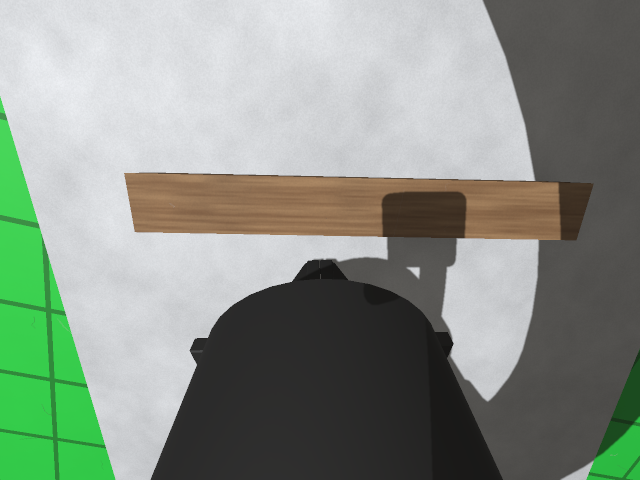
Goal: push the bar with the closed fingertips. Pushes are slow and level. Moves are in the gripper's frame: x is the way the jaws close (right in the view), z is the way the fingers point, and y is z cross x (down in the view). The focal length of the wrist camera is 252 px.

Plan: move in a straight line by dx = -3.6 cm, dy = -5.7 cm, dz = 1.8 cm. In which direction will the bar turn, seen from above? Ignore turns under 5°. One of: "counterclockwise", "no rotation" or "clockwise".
clockwise
